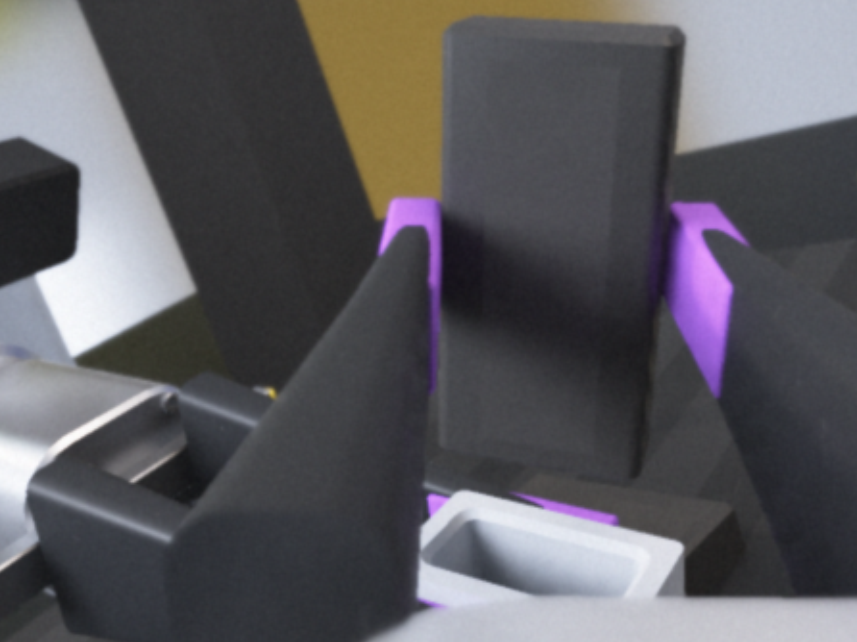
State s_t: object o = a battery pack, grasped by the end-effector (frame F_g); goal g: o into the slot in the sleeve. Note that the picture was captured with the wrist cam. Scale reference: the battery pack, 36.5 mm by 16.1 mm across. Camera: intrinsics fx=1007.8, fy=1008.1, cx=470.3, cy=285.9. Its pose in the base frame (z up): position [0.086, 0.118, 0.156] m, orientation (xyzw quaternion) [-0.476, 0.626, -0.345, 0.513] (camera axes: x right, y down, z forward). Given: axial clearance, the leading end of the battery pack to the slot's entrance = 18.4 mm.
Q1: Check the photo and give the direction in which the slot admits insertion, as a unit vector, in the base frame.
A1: [0.12, 0.22, -0.97]

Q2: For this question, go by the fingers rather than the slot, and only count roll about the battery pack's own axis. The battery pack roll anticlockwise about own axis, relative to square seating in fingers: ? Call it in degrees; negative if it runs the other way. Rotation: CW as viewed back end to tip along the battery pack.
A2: -17

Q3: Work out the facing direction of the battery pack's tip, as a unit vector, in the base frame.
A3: [0.12, 0.33, -0.94]

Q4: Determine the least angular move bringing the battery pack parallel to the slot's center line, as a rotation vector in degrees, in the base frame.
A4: [-7, 0, -1]

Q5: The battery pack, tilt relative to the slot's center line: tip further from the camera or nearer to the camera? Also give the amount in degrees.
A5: 0°

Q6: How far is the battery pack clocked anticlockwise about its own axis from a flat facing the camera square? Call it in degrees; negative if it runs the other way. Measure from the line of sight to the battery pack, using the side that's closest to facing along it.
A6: -11

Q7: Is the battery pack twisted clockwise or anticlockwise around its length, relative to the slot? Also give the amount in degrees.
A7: Anticlockwise, 14°

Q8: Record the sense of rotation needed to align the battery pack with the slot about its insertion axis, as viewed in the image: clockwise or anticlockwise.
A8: clockwise

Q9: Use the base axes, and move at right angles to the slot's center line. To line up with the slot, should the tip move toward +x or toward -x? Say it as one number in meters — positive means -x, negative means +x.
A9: 0.006

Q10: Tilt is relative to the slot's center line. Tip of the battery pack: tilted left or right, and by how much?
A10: Left by 7°

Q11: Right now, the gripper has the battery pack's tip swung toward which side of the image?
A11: Left

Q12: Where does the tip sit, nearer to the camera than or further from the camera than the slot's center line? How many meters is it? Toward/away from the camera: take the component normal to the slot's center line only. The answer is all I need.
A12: Further, 0.006 m
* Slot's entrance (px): (533, 555)
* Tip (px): (544, 448)
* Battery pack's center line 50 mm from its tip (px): (557, 182)
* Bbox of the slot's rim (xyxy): [423, 509, 645, 610]
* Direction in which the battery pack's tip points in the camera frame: [-0.02, 0.94, 0.35]
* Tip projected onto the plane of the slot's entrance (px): (550, 533)
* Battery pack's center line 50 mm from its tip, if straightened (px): (522, 184)
